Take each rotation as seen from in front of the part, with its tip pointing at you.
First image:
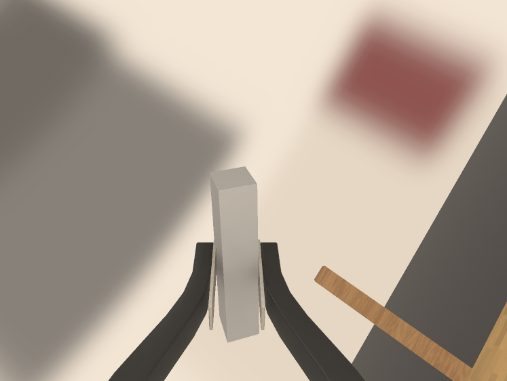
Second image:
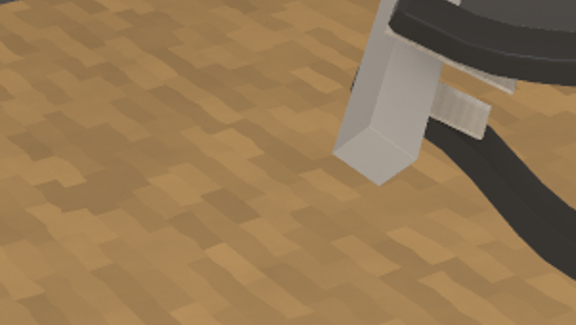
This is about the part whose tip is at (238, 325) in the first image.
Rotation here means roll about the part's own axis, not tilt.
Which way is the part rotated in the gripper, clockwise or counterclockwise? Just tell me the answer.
Clockwise
